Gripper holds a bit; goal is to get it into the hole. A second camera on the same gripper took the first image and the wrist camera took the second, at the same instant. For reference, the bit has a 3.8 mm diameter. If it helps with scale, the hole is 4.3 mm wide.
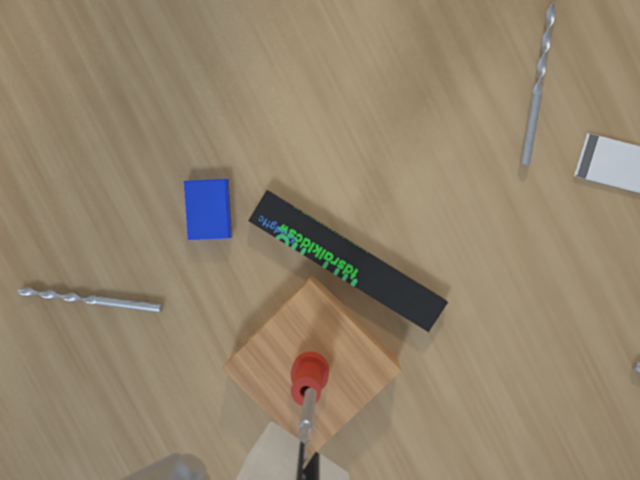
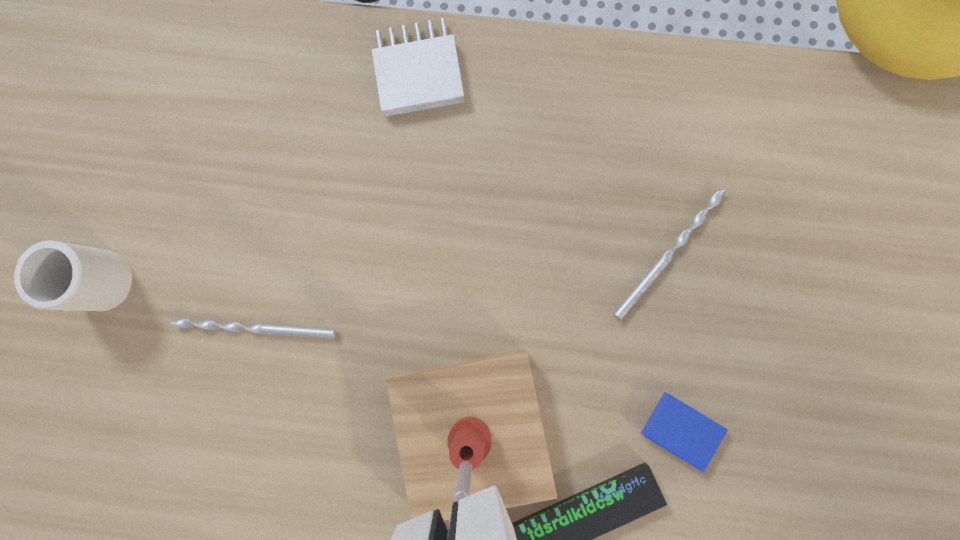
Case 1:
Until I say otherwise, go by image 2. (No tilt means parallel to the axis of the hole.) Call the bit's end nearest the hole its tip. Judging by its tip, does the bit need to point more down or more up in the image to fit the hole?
down
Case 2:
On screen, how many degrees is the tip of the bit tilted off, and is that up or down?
2°, up
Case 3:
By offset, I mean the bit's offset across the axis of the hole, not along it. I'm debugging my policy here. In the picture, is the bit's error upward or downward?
Downward
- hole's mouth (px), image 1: (305, 391)
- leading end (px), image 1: (310, 393)
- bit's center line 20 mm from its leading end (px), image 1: (307, 417)
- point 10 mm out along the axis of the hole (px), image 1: (303, 403)
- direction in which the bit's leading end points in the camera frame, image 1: [0.04, -0.05, 1.00]
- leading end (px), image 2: (465, 467)
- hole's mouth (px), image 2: (466, 453)
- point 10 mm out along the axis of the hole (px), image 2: (464, 461)
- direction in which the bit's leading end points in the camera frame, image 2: [0.02, 0.06, 1.00]
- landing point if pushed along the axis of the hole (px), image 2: (467, 462)
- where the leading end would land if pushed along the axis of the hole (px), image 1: (312, 387)
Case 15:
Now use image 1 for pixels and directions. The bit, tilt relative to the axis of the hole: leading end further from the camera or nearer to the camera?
further
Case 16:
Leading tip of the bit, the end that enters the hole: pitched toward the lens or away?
Away
